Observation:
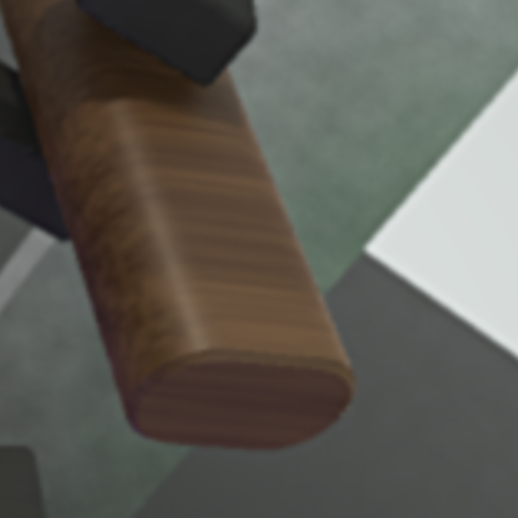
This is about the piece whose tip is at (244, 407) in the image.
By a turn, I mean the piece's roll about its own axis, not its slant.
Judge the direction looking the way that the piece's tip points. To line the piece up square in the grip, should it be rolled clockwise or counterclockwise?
counterclockwise

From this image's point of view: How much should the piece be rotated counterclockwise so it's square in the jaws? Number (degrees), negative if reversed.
-14

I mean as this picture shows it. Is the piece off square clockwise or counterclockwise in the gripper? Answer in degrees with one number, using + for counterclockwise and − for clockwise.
14

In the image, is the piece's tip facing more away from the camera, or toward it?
toward

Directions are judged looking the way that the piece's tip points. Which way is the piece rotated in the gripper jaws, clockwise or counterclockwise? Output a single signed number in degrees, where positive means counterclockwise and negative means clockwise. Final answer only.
-14
